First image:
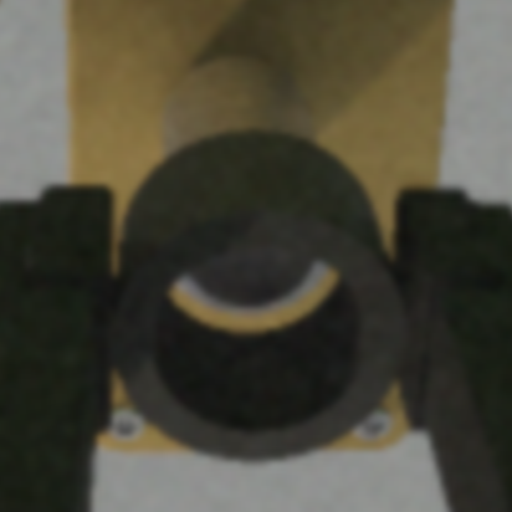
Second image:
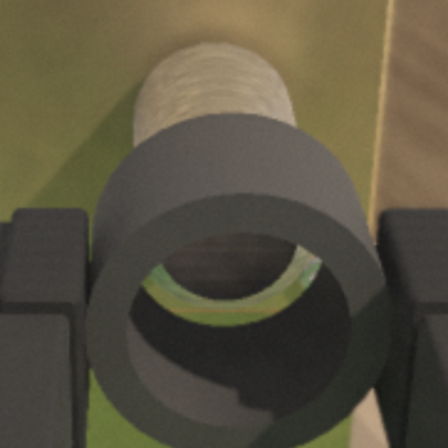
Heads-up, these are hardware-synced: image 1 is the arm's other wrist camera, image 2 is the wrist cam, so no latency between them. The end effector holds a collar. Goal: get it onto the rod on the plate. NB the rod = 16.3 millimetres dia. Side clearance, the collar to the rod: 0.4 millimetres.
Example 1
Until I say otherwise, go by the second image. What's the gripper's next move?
It's lined up and straight, so guide it straight on.
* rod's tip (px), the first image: (249, 248)
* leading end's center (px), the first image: (249, 248)
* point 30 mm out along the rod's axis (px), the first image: (271, 445)
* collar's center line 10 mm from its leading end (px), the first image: (255, 305)
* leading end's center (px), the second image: (227, 239)
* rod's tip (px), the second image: (227, 238)
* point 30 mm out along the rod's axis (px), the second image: (250, 435)
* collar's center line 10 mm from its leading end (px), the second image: (234, 295)
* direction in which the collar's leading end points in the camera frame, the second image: [0.00, -0.51, 0.86]
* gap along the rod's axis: 0.2 mm
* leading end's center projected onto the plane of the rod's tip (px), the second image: (227, 238)
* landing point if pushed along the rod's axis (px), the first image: (249, 248)
